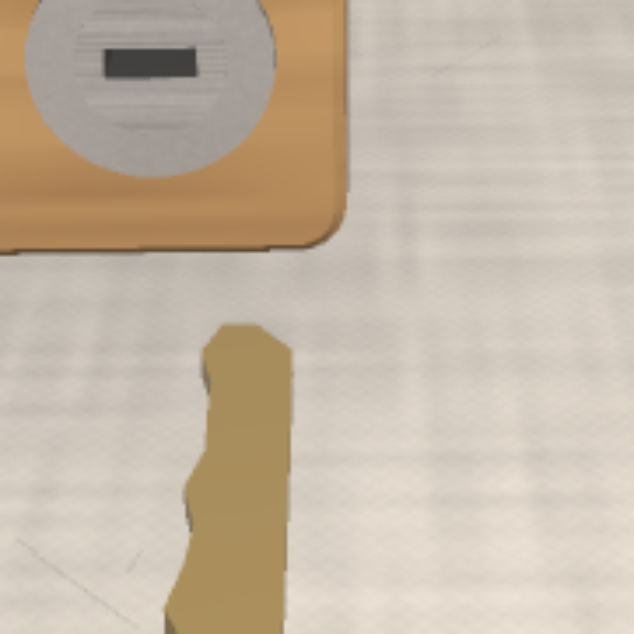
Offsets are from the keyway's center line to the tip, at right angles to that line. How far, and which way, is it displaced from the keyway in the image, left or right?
10 mm right

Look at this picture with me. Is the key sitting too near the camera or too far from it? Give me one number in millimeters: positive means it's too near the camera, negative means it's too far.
-1 mm

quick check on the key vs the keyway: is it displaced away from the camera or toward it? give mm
away from the camera, 1 mm

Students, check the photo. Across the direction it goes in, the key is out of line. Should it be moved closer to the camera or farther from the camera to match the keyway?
Closer

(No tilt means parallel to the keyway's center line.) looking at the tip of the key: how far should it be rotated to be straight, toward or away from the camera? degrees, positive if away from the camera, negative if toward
+5°

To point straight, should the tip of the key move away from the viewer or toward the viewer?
away

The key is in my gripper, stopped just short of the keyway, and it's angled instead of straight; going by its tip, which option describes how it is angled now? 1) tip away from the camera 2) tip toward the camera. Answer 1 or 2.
2
